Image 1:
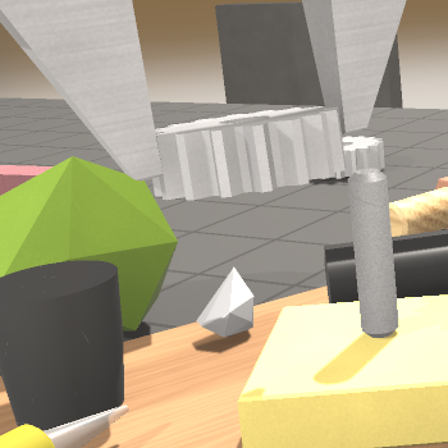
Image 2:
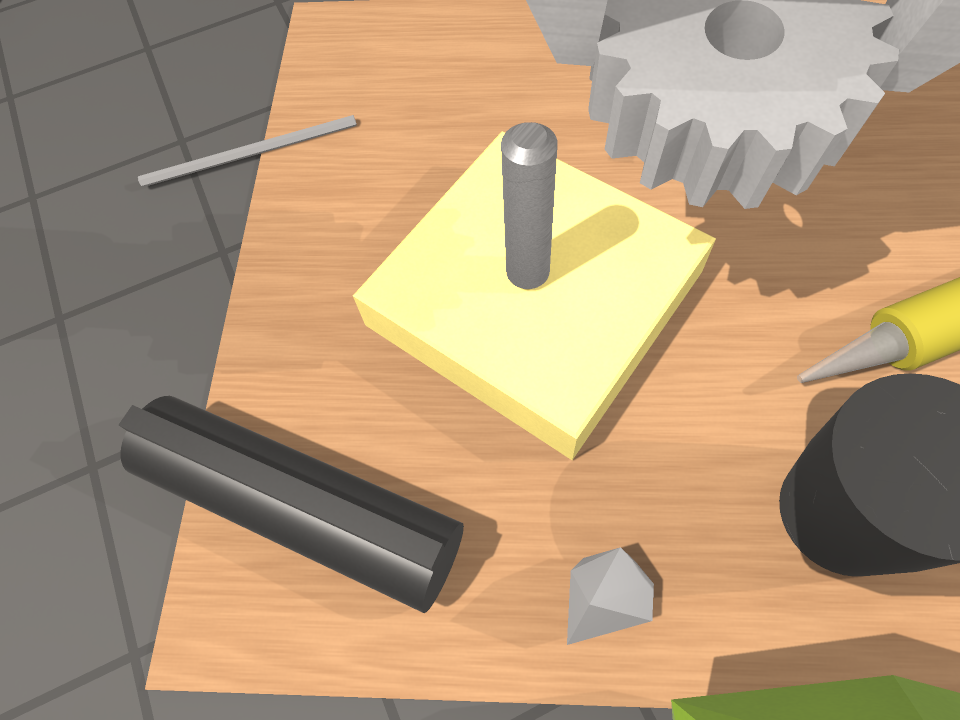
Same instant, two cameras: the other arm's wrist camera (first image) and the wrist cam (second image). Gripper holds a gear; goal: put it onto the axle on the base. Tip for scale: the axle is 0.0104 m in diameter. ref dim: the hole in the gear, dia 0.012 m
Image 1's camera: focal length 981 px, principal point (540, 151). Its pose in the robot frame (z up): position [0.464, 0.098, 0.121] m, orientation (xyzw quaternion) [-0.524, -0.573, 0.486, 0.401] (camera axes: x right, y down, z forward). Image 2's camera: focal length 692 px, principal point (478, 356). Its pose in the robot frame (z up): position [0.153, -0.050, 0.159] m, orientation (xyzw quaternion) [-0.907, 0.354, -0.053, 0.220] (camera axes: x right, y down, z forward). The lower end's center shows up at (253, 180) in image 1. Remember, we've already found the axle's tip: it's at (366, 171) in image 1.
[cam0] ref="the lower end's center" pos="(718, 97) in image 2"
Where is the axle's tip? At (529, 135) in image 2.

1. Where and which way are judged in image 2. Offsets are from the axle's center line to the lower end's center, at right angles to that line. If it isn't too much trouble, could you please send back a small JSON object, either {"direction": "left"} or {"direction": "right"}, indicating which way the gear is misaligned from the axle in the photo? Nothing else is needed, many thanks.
{"direction": "right"}
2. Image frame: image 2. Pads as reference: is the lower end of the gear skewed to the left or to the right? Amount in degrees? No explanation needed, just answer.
3 deg right
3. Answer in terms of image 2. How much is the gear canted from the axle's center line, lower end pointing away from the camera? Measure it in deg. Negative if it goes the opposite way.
5
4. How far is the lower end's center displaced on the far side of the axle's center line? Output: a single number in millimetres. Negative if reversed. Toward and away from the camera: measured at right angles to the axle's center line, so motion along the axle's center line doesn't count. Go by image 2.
9.6
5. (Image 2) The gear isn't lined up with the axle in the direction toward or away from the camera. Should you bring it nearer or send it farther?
Nearer
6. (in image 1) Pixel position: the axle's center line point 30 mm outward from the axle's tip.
(356, 59)
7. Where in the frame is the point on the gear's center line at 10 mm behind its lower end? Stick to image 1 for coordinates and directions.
(247, 139)
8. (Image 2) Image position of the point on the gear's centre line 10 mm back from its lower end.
(735, 53)
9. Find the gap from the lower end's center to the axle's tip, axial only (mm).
4.4
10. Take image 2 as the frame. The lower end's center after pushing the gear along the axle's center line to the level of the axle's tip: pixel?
(712, 116)
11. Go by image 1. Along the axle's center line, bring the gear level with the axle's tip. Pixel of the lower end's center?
(255, 197)
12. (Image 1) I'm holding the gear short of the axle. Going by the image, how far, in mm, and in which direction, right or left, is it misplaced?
28.3 mm, left
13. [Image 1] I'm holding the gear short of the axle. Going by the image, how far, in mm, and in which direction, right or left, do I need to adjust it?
28.3 mm, right
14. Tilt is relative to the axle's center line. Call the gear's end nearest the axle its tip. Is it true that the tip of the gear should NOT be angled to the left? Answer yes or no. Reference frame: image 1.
no
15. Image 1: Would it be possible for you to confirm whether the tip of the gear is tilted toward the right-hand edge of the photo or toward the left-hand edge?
It is tilted toward the right-hand edge.
